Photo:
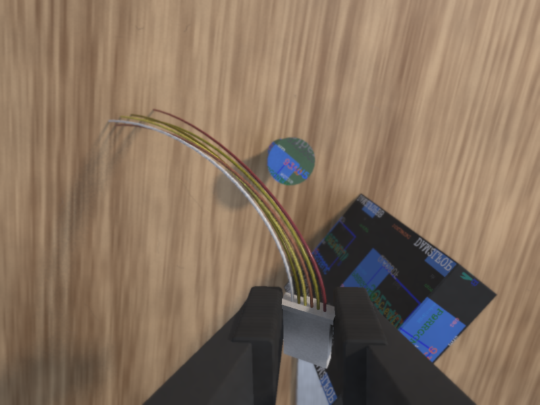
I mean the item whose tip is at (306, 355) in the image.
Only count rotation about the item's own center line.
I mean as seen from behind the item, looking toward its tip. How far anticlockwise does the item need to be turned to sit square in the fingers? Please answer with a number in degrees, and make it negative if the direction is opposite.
19
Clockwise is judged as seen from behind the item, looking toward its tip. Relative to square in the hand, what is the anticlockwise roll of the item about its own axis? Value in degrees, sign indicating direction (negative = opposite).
-19
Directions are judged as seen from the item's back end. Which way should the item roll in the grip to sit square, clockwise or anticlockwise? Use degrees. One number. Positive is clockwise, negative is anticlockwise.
-19
